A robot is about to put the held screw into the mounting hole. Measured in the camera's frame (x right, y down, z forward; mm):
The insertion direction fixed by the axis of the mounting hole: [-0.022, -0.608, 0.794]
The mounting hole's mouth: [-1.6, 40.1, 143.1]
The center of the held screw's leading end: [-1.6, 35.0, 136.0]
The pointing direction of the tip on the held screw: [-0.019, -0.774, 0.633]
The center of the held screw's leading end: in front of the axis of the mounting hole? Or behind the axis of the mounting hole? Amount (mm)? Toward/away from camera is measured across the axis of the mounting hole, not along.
8.4 mm in front
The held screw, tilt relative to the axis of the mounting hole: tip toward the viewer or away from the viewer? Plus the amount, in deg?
13 degrees toward
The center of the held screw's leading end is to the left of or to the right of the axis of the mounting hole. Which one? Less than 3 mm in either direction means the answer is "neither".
neither
